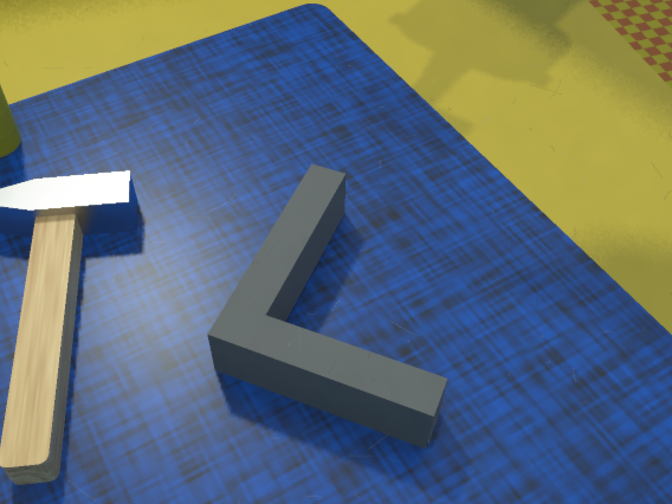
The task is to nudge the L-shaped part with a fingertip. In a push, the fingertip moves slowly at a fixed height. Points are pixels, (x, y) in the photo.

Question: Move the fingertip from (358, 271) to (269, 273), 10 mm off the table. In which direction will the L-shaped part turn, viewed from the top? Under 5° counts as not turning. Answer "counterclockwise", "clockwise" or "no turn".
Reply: counterclockwise
